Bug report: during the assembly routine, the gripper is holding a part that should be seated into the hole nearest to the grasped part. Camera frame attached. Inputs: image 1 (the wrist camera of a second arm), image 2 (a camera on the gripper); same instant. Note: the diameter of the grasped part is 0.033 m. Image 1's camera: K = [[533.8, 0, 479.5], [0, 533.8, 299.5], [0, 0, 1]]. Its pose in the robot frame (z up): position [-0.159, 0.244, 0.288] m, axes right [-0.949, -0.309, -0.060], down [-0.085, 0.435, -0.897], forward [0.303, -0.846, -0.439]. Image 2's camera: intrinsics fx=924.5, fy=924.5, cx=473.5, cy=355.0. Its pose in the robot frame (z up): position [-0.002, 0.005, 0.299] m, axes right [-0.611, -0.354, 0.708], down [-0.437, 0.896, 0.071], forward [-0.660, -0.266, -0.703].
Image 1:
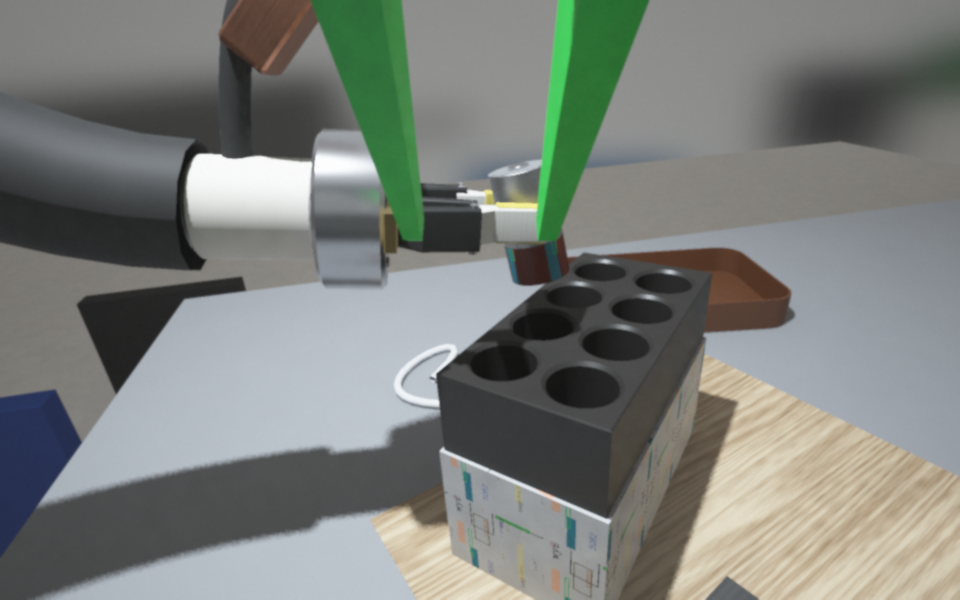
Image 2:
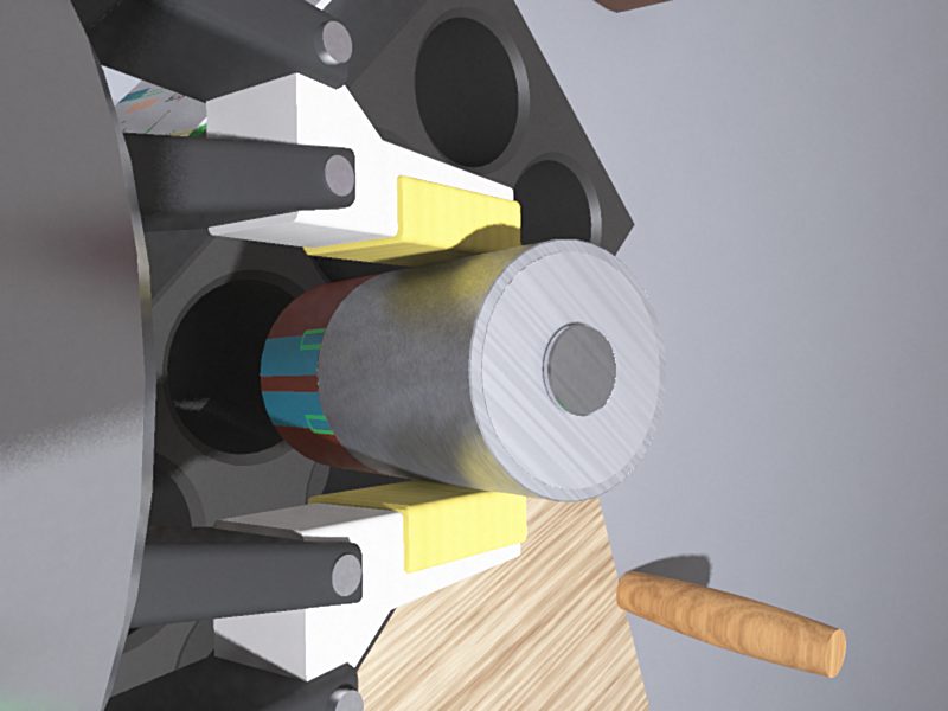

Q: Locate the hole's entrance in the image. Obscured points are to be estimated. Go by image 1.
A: (542, 323)
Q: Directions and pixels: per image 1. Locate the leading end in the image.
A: (540, 274)
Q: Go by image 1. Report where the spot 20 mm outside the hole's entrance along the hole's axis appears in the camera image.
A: (542, 292)
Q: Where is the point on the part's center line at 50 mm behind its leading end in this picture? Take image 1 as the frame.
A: (522, 188)
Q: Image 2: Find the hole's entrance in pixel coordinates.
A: (254, 368)
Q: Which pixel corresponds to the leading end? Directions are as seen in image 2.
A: (346, 374)
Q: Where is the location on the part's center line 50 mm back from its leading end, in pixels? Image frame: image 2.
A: (522, 371)
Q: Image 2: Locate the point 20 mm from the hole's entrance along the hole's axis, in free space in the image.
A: (312, 376)
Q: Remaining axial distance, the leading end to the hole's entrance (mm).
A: 31 mm
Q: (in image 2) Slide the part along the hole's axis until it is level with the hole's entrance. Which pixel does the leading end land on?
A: (253, 361)
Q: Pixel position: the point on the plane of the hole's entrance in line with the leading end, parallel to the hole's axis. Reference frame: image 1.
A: (541, 322)
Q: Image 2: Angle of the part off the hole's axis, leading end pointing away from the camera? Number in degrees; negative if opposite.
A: 10
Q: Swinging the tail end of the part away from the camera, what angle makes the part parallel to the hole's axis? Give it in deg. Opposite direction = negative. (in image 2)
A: 10
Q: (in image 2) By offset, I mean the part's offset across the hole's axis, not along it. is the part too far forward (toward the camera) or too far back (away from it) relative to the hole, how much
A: too far forward, 1 mm
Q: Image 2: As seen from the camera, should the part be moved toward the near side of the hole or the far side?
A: far
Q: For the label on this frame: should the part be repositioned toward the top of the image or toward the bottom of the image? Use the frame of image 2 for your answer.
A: Bottom
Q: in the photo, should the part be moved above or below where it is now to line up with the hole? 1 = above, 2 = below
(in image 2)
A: 2
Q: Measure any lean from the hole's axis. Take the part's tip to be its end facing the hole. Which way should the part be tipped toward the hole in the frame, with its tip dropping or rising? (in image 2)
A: rising
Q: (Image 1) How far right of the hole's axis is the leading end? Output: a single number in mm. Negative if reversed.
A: -1
